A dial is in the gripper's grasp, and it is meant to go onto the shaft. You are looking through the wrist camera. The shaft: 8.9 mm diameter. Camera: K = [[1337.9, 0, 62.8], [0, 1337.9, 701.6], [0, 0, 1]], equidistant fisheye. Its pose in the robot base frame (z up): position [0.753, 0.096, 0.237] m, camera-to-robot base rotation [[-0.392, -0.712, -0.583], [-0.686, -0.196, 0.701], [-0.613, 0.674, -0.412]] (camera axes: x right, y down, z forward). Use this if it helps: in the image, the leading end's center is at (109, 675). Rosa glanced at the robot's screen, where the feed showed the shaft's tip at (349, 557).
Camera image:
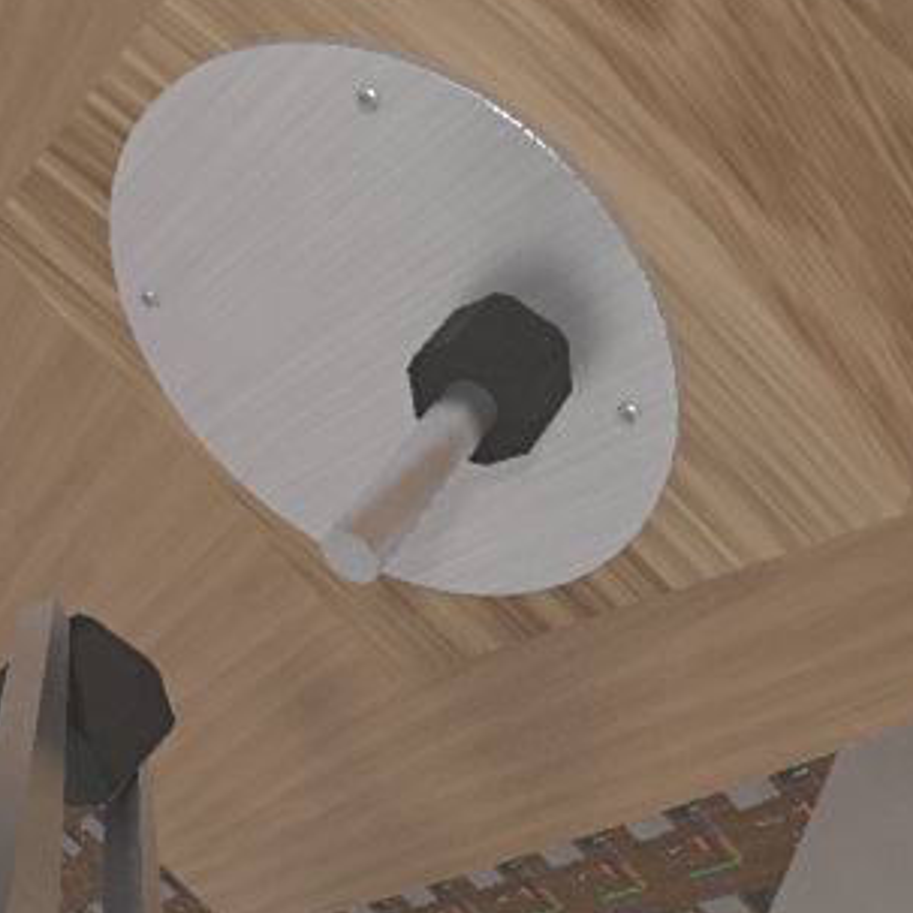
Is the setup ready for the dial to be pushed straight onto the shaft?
Not yet. Shift the dial 14.1 mm right and 19.0 mm toward the camera. Then push it straight on.
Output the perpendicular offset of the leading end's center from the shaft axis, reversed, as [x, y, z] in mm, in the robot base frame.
[2.7, -23.5, 0.0]
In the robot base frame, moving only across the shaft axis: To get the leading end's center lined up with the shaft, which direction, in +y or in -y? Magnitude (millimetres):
-y, 23.5 mm
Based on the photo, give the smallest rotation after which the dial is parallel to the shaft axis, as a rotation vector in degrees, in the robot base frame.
[-1, -1, 0]
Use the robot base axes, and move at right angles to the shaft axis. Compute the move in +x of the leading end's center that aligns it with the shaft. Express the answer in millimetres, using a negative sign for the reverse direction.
2.7
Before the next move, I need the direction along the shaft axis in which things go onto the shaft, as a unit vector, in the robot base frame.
[0.00, 0.00, -1.00]
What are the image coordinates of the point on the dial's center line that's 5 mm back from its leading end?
(87, 699)
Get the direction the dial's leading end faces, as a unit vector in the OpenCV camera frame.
[0.61, -0.66, 0.44]
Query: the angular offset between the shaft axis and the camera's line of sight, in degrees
53 degrees
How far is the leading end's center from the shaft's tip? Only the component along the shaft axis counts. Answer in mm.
27.2 mm
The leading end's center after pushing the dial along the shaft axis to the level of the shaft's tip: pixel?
(221, 550)
